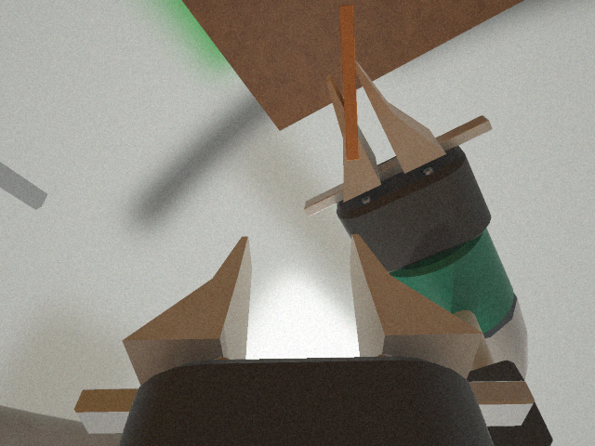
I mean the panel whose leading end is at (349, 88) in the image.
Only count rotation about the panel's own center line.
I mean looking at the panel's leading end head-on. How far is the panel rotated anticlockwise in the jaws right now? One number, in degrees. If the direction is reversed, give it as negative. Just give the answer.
-24
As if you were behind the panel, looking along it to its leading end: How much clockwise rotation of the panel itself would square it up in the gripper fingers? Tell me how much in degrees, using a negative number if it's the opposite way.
24
